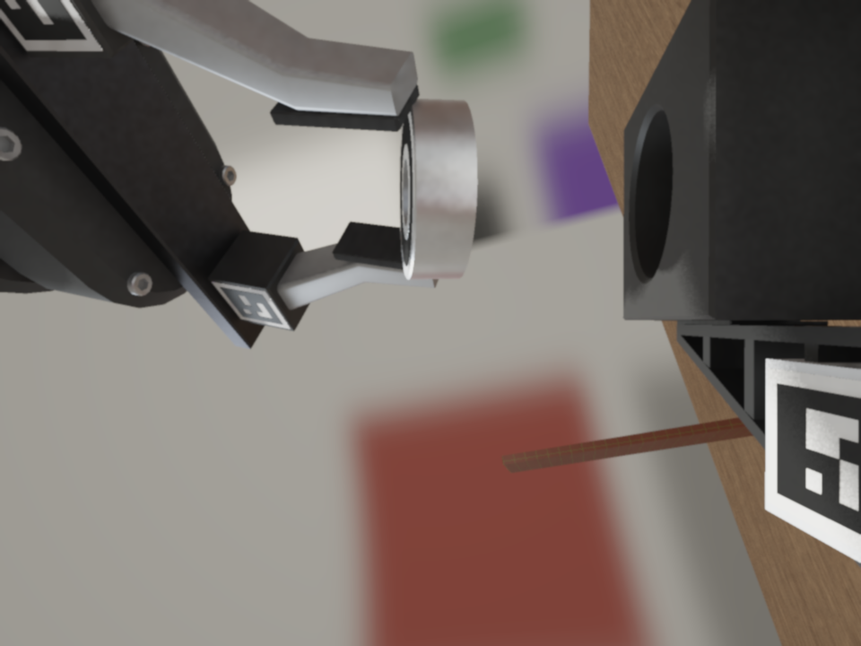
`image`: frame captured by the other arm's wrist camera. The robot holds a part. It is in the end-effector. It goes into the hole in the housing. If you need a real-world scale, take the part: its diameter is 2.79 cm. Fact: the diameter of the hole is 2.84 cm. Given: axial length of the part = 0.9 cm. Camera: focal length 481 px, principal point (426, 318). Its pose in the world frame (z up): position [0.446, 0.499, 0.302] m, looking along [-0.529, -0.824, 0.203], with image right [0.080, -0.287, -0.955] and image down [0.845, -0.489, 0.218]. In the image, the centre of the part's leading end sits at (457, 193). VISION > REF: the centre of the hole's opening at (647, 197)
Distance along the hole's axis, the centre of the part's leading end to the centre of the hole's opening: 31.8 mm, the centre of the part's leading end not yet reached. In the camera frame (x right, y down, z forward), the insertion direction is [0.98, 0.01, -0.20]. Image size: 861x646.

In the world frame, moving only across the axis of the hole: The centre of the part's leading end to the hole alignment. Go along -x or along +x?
-x
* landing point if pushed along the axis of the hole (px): (668, 183)
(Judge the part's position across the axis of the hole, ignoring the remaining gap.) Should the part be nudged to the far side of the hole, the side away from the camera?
Yes
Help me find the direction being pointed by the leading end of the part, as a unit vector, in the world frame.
[-0.01, -0.38, -0.93]
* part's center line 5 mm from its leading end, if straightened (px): (427, 194)
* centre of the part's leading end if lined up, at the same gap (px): (466, 205)
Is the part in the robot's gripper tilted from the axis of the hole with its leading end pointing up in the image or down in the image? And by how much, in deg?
down, 3 deg
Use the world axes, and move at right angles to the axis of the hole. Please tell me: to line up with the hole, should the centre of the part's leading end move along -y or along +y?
-y
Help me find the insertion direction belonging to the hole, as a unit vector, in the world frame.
[0.19, -0.12, -0.97]
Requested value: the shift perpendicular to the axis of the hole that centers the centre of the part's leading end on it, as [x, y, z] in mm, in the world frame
[-7.3, -10.6, -0.1]
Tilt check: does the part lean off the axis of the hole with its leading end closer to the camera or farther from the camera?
farther
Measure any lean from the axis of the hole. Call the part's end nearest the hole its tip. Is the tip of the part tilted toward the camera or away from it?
away
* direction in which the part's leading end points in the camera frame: [0.99, -0.02, 0.13]
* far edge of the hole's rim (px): (630, 197)
